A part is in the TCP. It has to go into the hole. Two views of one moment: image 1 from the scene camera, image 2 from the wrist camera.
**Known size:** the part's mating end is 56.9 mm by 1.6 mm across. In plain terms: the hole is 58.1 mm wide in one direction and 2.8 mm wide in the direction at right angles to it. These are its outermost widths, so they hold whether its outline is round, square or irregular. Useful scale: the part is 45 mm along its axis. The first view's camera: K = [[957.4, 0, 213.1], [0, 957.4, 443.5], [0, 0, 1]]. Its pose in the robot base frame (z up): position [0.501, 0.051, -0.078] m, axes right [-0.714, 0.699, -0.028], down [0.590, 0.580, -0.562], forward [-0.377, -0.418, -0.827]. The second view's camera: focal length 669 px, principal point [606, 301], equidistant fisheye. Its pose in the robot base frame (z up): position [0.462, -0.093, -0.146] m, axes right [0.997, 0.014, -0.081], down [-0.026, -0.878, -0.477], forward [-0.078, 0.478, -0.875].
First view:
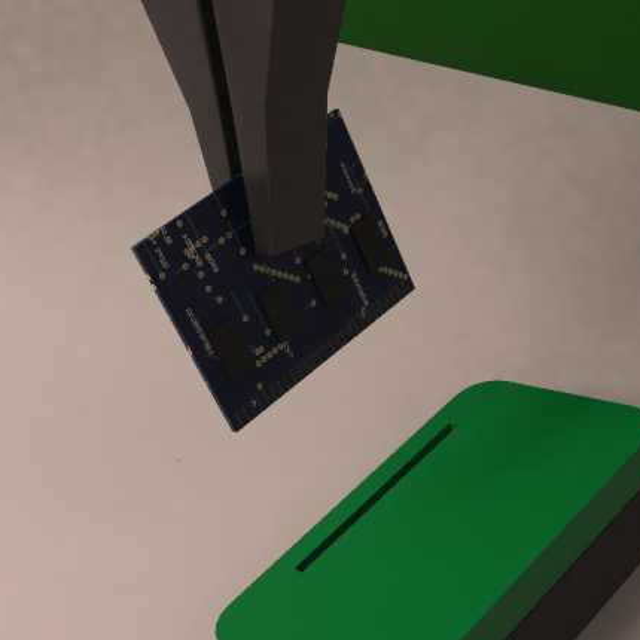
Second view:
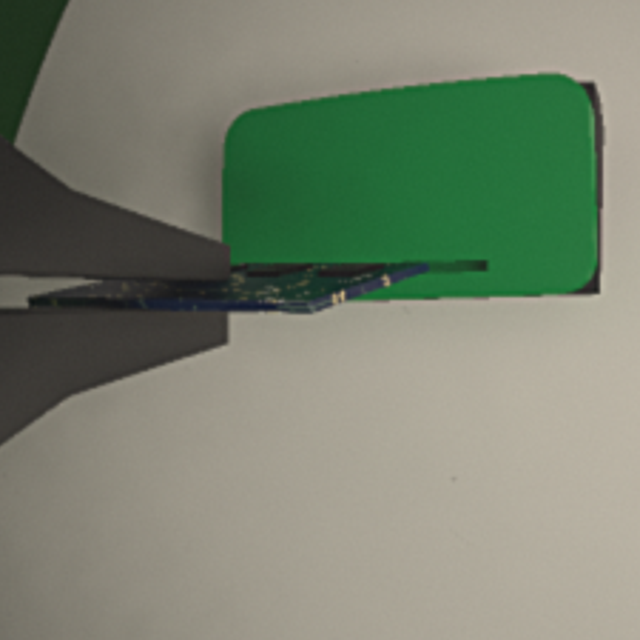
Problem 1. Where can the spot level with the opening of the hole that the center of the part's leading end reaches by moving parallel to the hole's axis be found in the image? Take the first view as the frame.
[380, 493]
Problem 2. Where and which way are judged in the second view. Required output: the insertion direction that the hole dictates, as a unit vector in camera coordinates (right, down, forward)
[0.08, -0.03, 1.00]
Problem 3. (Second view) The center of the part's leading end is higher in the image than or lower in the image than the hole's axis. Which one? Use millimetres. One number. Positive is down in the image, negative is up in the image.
0
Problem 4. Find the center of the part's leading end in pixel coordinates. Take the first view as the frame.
[328, 357]
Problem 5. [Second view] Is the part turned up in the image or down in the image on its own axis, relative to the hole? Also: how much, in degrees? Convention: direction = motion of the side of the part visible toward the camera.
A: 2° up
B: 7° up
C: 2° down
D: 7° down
C
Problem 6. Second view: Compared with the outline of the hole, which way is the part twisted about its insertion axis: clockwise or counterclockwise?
It's twisted clockwise.
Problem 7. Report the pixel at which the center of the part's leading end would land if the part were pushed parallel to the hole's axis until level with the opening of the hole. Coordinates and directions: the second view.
[375, 269]
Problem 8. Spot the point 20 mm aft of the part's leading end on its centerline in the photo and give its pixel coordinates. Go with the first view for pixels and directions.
[290, 279]
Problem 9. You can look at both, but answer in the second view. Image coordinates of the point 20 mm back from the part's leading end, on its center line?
[237, 280]
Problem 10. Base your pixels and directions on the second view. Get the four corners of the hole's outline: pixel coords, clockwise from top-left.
[279, 269], [487, 259], [487, 271], [279, 279]
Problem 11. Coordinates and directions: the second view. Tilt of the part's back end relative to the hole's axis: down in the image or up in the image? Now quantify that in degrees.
7° down
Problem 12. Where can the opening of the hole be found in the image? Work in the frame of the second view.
[376, 269]
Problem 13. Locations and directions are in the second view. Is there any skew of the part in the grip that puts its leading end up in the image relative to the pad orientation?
Yes
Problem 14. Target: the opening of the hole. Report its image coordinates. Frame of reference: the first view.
[379, 493]
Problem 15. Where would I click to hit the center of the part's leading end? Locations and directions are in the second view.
[294, 266]
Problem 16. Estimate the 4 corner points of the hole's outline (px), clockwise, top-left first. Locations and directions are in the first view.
[294, 568], [449, 422], [458, 425], [302, 572]
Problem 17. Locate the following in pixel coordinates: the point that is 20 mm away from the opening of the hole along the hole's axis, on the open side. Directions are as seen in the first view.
[354, 428]
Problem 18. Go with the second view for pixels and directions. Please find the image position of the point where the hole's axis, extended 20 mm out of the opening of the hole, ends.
[340, 269]
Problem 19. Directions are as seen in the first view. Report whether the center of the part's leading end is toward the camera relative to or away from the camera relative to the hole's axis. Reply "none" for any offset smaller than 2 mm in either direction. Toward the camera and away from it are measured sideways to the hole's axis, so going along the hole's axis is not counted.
none
